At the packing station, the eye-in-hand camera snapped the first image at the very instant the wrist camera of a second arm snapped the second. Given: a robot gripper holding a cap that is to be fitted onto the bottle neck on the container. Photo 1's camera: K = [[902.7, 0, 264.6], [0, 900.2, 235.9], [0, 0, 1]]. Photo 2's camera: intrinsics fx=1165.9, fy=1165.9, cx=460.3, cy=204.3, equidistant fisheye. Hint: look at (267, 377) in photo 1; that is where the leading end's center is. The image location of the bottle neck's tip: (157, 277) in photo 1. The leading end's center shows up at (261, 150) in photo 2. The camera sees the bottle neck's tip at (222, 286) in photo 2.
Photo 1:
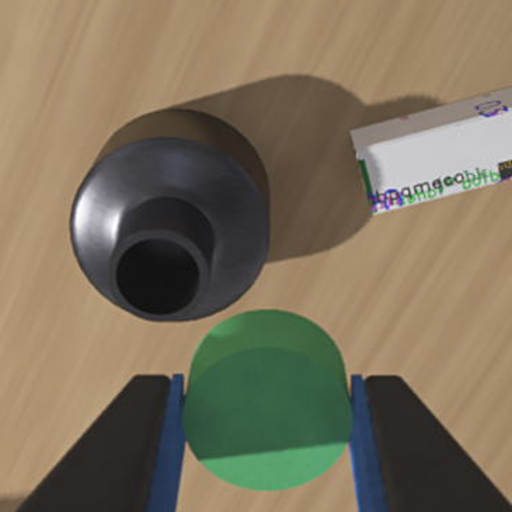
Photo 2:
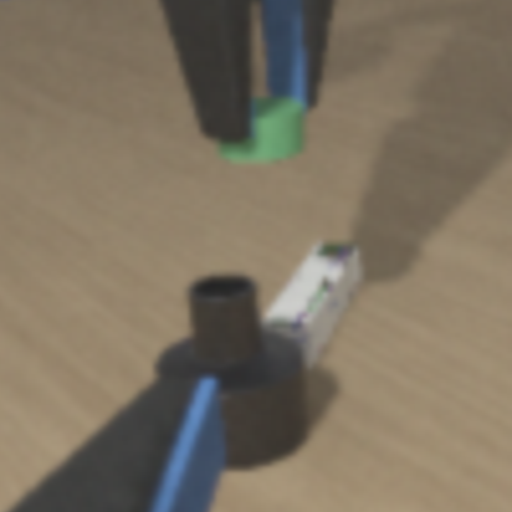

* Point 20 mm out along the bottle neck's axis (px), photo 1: (144, 328)
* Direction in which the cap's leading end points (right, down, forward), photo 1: [0.00, -0.38, 0.93]
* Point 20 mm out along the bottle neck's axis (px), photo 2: (215, 214)
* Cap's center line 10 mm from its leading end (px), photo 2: (259, 113)
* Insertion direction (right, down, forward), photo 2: [0.01, 0.95, 0.32]
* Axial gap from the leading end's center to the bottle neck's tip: 32.0 mm
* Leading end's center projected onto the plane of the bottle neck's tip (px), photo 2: (269, 261)
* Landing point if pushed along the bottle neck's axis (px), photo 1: (267, 287)

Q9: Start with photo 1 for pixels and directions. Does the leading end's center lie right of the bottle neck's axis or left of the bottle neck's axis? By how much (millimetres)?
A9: 20.3 mm right

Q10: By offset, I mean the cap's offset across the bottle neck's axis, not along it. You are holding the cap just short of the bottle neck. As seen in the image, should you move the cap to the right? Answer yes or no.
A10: No
